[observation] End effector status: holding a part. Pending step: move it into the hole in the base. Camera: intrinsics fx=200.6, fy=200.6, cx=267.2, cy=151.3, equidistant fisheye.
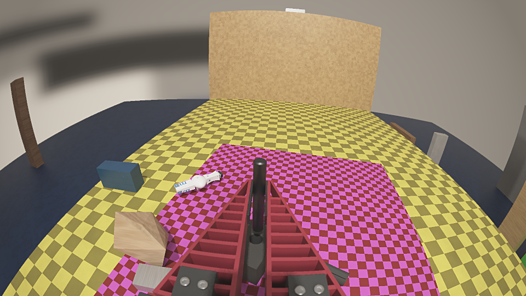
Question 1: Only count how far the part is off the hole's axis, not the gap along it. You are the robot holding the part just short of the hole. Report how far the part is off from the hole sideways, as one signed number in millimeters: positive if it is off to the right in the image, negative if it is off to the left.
+1.5 mm
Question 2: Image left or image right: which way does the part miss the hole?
Image right
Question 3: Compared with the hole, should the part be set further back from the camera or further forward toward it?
Further forward
